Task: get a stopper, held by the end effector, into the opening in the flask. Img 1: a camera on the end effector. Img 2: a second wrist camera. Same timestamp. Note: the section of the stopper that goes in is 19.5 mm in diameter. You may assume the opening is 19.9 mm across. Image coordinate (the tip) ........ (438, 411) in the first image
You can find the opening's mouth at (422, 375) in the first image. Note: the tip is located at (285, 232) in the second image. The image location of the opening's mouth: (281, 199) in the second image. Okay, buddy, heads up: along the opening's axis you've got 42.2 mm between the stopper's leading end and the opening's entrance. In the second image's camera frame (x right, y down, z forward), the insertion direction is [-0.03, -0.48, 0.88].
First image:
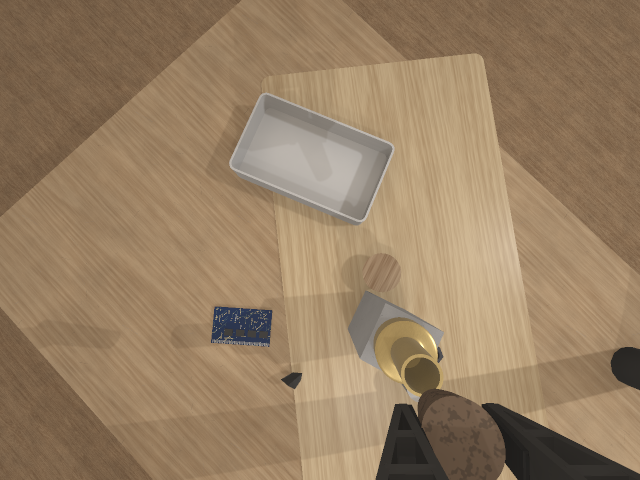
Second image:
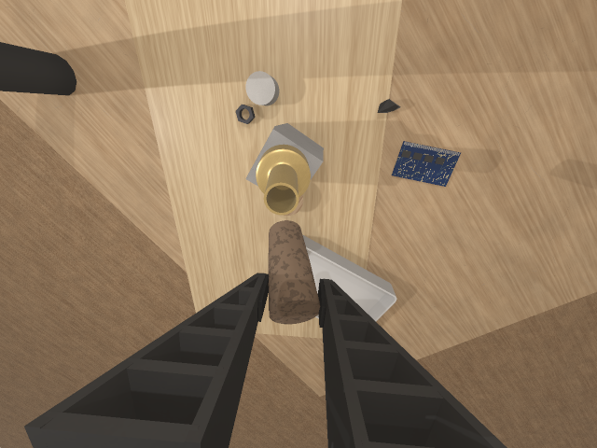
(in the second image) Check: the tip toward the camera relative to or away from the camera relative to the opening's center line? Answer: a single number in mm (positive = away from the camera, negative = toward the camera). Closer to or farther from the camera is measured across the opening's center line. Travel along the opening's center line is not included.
0
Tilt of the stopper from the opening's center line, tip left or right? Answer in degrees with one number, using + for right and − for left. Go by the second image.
-7
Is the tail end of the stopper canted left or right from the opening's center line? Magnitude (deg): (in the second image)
Right, 7°
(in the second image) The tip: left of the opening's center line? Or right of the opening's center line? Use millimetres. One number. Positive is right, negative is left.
3
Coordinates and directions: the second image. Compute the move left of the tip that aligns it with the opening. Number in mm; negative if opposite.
3
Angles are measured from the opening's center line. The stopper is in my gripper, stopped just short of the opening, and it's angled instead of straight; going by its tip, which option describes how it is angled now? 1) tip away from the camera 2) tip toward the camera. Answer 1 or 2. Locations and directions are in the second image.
2
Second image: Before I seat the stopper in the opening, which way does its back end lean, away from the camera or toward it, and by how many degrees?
Away from the camera, by 16 degrees.
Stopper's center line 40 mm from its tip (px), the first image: (458, 435)
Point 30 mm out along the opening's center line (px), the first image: (438, 399)
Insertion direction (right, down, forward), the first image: [0.13, 0.14, 0.98]
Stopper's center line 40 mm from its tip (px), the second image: (294, 303)
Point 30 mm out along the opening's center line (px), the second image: (279, 220)
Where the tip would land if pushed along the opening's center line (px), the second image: (286, 200)
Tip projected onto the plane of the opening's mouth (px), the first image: (415, 375)
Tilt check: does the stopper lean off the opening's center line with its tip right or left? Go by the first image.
Right
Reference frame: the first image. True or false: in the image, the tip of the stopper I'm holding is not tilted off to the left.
True
